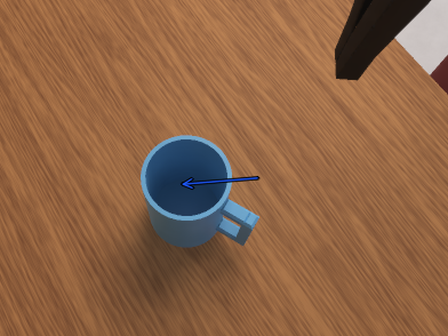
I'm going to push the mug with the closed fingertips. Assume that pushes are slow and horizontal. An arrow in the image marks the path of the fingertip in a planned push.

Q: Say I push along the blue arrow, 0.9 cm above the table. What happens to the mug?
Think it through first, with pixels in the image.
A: The push goes from (257, 178) to (183, 184).
In the image, it goes mostly left.
The center of mass is at (192, 201). Projected to the push's height, it's at (192, 212).
The push's line passes above the center of mass.
Pushing left, above the center of mass, turns it counterclockwise.
Answer: It slides, and turns counterclockwise by about 25° (seen from above).
